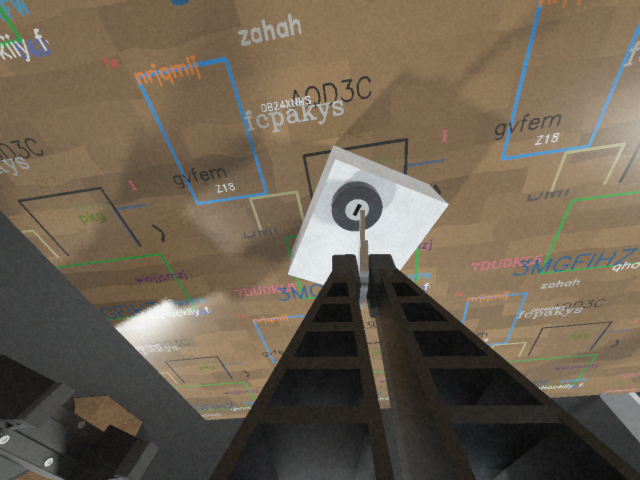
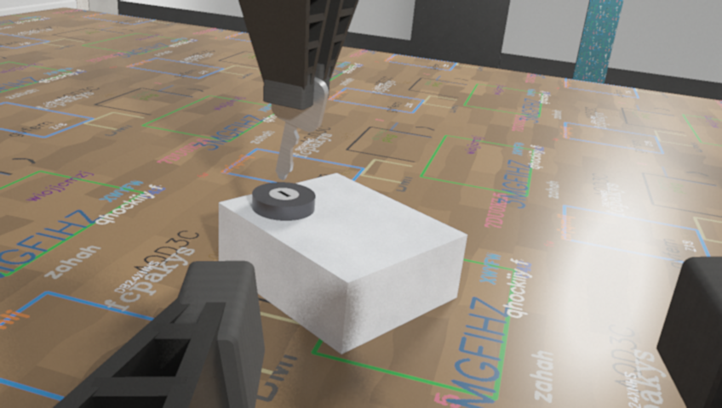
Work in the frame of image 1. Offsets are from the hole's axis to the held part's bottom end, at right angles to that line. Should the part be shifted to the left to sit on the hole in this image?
Yes
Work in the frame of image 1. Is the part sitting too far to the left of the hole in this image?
No
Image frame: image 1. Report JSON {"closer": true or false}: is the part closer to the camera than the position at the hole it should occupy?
{"closer": true}
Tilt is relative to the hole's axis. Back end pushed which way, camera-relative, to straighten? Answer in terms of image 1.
Toward the camera.
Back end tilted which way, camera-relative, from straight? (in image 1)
Away from the camera.
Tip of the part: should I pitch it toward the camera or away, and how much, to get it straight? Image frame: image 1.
Away, 10°
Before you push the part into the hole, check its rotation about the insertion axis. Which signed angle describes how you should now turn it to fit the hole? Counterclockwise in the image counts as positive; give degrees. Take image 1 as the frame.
-22°
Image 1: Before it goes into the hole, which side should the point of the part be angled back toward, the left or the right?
It should be angled back toward the left.
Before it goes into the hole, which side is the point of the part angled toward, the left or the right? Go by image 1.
It's angled toward the right.
